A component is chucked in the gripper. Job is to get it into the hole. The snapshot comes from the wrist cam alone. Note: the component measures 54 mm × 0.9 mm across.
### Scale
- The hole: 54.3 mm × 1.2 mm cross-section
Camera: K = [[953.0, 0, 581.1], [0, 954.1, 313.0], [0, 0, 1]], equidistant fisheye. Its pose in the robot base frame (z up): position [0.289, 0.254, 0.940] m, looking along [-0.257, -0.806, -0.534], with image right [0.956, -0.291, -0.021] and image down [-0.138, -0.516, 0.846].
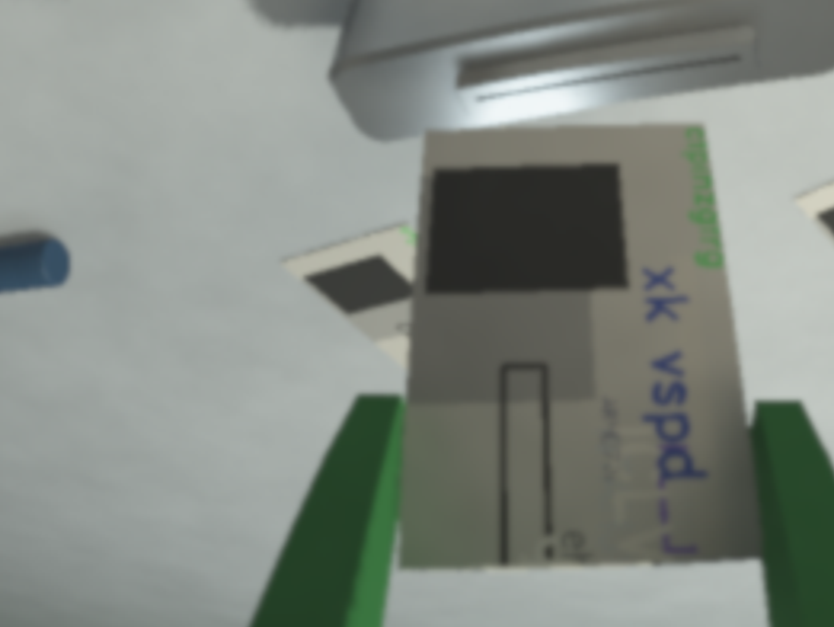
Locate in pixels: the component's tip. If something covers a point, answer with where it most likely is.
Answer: [564, 126]

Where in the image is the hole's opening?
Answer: [604, 77]

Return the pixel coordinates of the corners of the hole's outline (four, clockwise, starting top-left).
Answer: [479, 96], [734, 56], [735, 60], [481, 100]

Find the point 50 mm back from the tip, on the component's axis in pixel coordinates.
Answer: [573, 353]

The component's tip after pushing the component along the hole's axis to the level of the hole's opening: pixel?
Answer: [566, 83]

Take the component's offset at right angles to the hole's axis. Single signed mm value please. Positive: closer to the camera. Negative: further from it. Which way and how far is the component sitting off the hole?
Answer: -2.0

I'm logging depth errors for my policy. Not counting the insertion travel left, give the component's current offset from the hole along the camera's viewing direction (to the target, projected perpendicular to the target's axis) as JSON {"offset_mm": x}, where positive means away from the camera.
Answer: {"offset_mm": 2.0}

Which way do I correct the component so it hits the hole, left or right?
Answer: right

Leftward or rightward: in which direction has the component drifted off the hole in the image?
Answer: Leftward

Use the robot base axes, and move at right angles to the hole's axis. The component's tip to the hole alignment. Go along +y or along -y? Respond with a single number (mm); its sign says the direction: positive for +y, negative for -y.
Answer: -0.4

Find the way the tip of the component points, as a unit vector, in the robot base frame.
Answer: [-0.05, 0.02, -1.00]

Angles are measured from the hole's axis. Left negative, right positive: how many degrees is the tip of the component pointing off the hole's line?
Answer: -3.4°

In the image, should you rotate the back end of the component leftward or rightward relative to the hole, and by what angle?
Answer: Leftward, 3.4°

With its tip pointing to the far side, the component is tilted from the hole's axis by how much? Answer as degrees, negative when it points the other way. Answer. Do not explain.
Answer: -0.4

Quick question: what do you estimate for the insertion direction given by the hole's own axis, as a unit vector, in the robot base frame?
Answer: [0.00, 0.00, -1.00]

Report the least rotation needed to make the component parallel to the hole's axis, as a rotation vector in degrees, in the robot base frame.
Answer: [-1, -3, 0]

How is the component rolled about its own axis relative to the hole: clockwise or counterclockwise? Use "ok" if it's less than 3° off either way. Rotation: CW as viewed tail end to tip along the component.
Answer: Clockwise

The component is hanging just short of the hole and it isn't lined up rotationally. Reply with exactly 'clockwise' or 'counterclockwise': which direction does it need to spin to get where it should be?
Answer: counterclockwise
